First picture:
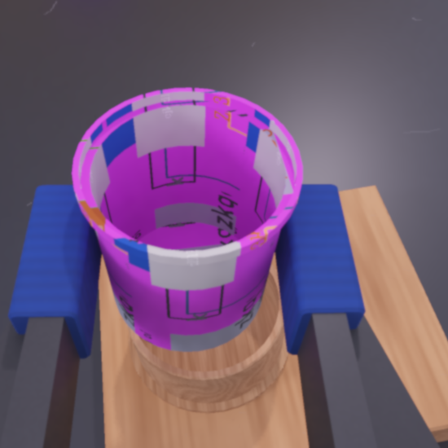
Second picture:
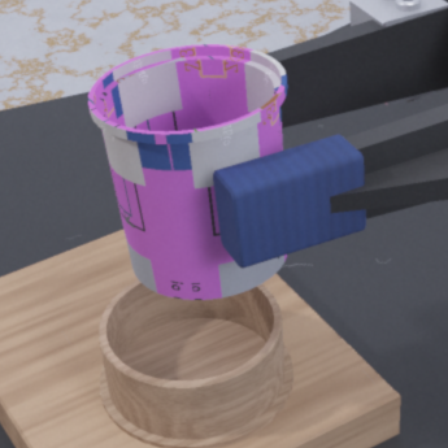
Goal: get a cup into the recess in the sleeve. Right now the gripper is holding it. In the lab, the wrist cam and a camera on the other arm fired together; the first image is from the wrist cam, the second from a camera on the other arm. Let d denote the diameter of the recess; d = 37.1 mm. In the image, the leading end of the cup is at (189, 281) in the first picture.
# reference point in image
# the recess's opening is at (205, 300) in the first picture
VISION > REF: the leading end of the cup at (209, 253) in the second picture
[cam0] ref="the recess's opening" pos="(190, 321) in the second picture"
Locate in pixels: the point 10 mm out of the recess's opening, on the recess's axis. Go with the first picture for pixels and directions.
(202, 279)
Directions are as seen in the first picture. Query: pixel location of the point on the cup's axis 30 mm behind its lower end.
(188, 193)
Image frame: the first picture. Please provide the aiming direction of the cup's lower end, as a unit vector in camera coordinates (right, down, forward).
[-0.03, 0.63, 0.78]
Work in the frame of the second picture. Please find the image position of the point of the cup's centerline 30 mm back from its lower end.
(192, 124)
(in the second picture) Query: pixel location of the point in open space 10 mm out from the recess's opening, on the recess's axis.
(185, 287)
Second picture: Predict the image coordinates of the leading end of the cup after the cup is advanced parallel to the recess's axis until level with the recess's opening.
(216, 320)
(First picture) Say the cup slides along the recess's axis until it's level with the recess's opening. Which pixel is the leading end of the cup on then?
(196, 320)
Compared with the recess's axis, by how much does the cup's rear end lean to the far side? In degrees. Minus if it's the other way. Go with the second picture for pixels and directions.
+5
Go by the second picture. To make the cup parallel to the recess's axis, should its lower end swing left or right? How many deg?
Left, 2°
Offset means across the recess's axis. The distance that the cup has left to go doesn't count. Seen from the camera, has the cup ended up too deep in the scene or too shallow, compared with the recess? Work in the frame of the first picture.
Too shallow
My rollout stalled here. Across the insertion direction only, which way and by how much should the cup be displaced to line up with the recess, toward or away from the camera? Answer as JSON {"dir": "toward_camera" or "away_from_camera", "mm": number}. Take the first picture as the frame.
{"dir": "away_from_camera", "mm": 5.1}
